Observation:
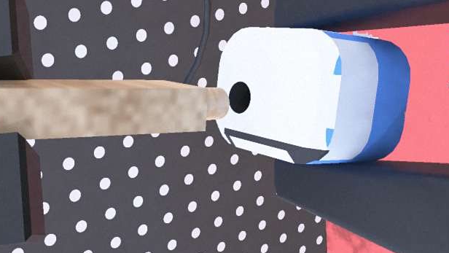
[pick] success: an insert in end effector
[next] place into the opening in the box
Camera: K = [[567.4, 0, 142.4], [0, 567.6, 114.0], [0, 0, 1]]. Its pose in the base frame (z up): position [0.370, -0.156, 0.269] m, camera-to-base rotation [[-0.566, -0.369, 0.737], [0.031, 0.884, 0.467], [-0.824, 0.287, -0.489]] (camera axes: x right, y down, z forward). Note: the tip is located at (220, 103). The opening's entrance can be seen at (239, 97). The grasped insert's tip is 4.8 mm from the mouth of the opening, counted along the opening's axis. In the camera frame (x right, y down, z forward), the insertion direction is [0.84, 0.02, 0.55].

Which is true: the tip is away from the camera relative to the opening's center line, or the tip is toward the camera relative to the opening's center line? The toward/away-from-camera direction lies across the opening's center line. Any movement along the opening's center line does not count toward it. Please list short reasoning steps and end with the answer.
Tip at (220, 103), opening at (239, 97)
Gap along the axis ≈ 4.8 mm
Pushed straight in, it lands at (246, 104)
Its miss has a component of 7.2 px toward the camera
Scale that way ≈ 4.92 px/mm
Offset = 7.2 / 4.92 = 1.5 mm
Answer: Toward
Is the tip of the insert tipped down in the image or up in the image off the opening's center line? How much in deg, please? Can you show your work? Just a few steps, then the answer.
Tip at (220, 103)
20 mm back along its center line: (83, 106)
If it were straight, that would be at (88, 98)
The difference has a component of 8.1 px down in the image
At about 8.55 px/mm, that's 8.1 / 8.55 = 0.9 mm
Its rear end leans asin(0.9 / 20) = 3° that way, so its tip points up in the image
Answer: Up, 3°
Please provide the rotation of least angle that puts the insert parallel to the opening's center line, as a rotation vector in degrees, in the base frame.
[4, -2, -1]
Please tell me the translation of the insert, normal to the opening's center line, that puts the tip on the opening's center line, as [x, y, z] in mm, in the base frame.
[1.7, -0.4, -0.2]
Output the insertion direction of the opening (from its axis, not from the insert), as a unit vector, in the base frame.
[-0.08, 0.30, -0.95]
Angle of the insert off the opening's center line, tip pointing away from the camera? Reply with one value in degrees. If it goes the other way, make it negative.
-3
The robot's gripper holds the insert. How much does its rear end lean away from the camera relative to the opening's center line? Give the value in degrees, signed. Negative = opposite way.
3
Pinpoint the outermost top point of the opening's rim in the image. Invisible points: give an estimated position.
(240, 81)
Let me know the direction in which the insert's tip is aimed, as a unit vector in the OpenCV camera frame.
[0.87, -0.03, 0.49]
